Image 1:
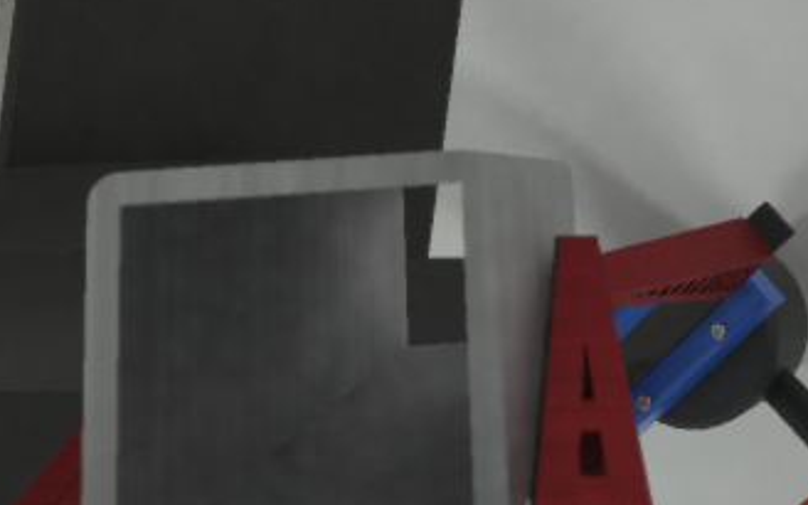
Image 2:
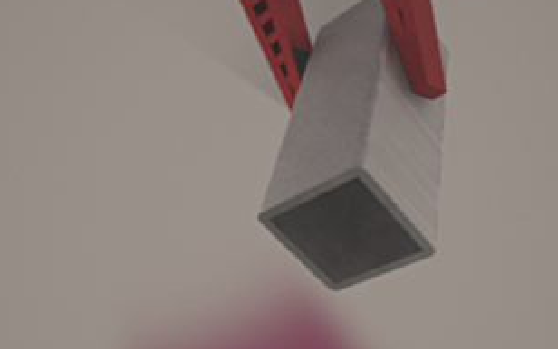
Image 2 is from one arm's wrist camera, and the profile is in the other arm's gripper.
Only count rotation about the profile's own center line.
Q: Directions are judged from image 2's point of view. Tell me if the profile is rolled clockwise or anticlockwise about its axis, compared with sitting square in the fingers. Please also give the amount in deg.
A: clockwise, 3.8°
